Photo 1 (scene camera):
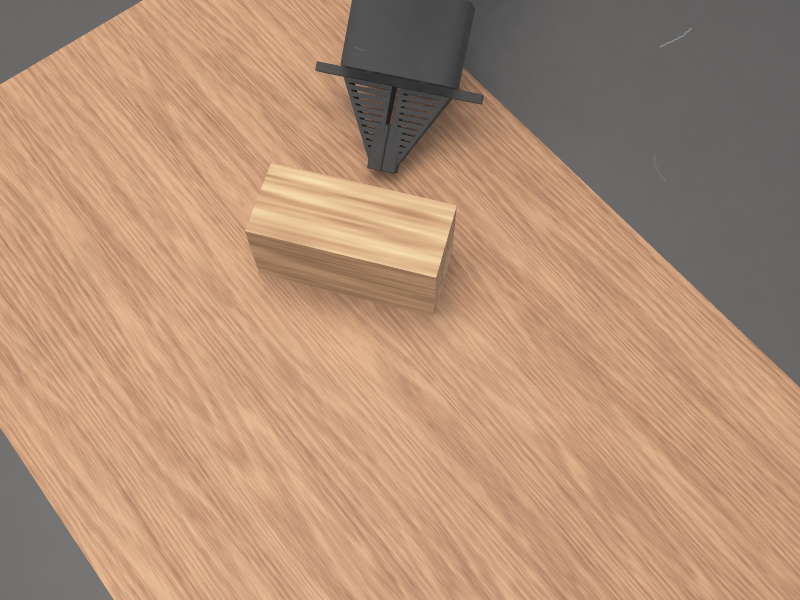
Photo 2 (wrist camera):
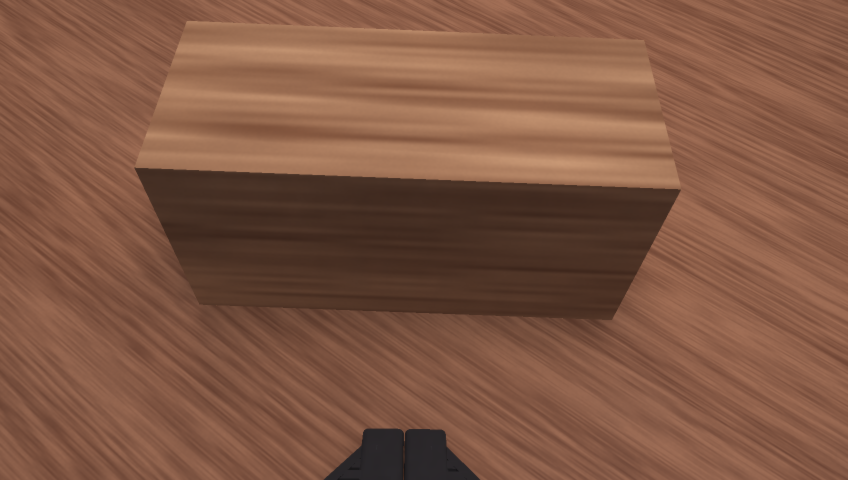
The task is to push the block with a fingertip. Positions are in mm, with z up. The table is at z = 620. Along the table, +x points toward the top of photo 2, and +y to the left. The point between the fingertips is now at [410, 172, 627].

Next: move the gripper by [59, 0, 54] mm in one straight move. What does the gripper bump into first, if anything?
The block
